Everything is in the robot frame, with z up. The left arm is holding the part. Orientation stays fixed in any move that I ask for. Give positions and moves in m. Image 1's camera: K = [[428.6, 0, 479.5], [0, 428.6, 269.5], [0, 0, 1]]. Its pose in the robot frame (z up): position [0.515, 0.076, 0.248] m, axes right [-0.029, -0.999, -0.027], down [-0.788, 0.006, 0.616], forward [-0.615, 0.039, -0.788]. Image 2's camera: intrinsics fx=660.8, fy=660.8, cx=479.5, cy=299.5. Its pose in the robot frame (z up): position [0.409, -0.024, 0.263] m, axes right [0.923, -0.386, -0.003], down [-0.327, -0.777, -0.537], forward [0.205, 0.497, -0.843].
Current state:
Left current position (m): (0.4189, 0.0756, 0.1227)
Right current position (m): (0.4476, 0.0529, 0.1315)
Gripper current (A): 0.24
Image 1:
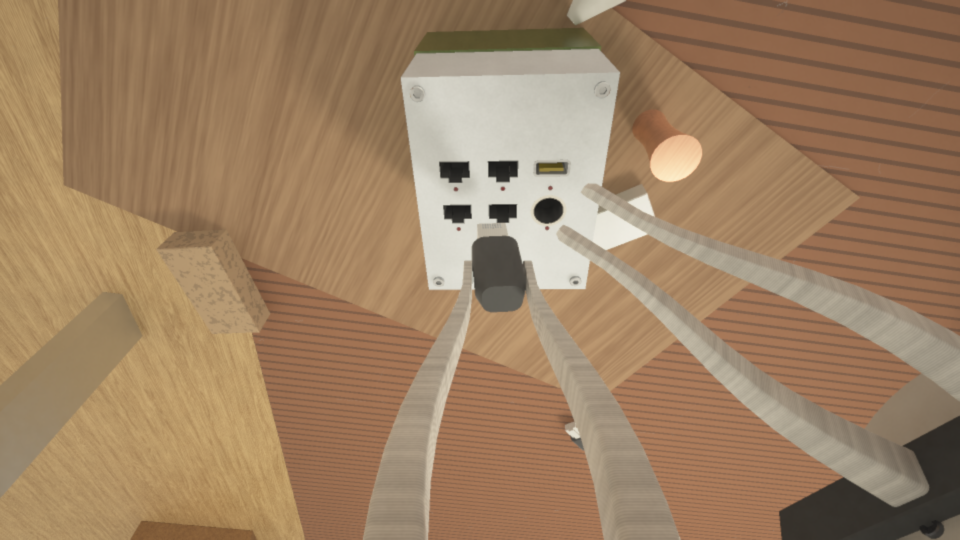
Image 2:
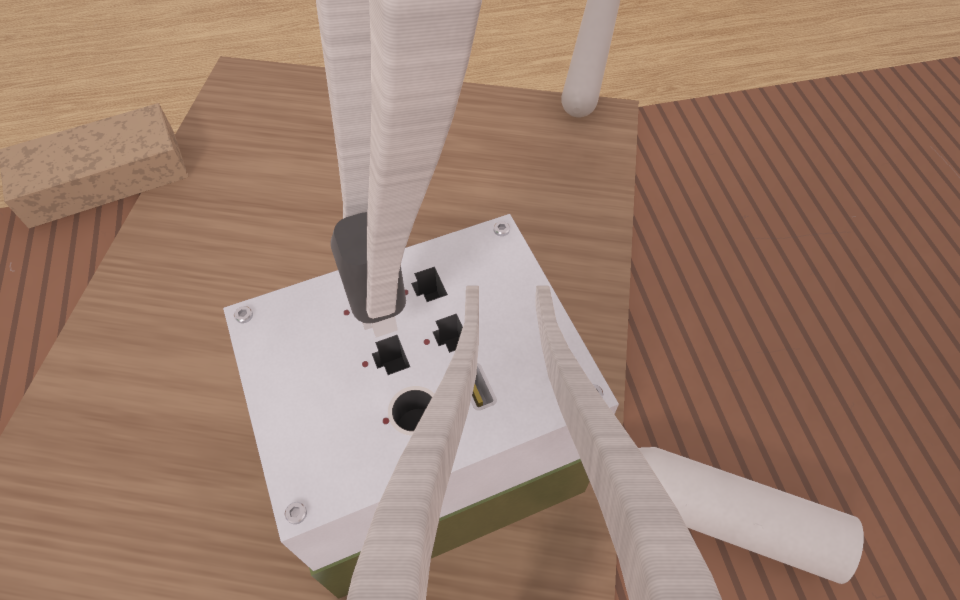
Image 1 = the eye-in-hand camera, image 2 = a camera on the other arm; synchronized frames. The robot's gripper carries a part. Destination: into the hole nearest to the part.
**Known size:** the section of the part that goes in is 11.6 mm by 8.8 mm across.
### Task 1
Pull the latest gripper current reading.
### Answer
0.24 A
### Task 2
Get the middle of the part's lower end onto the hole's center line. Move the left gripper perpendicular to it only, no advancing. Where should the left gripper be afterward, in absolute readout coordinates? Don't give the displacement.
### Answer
(0.4191, 0.0706, 0.1227)
